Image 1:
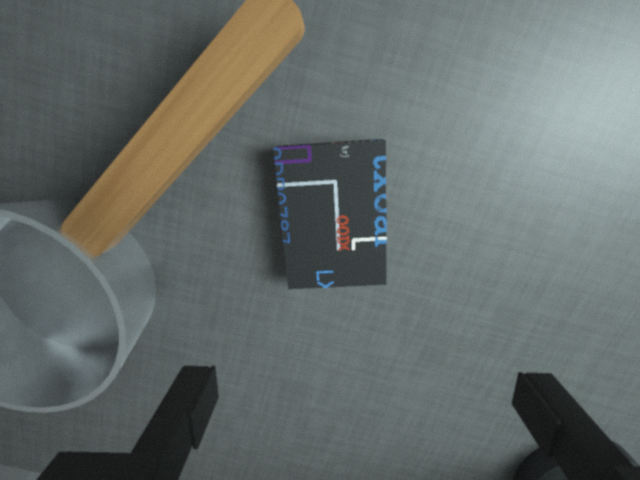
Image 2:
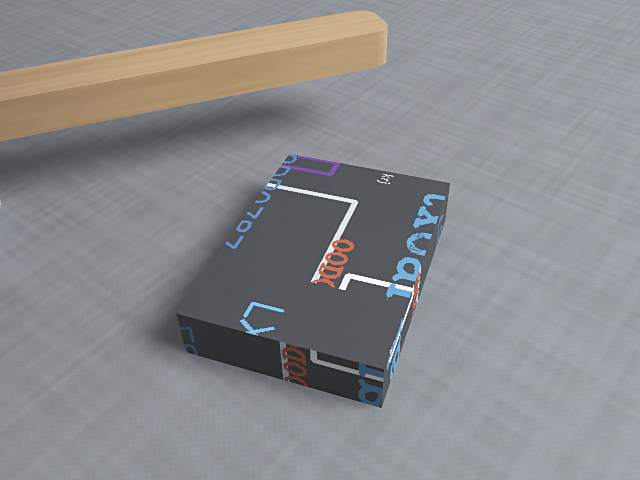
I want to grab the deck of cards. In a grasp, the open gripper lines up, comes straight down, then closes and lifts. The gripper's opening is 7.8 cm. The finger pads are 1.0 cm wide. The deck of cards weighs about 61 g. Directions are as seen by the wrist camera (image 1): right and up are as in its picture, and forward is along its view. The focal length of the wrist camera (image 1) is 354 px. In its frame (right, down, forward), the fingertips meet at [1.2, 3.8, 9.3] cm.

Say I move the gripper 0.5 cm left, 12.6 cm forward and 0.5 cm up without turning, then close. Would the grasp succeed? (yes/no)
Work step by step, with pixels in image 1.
Open fingertips: [267, 292] and [393, 294]
Their height above the table: 0.7 cm
Way in: clear.
Between the pads: nothing. They close 0.2 cm to the side of it.
Answer: no
